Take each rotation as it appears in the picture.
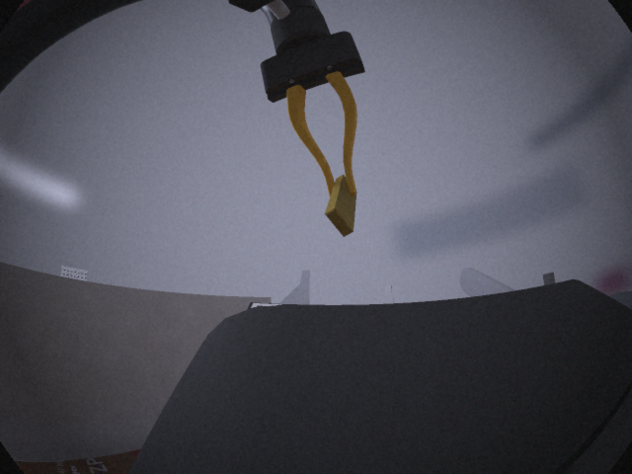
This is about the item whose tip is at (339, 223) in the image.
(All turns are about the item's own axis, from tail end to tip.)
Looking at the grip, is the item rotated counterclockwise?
Yes
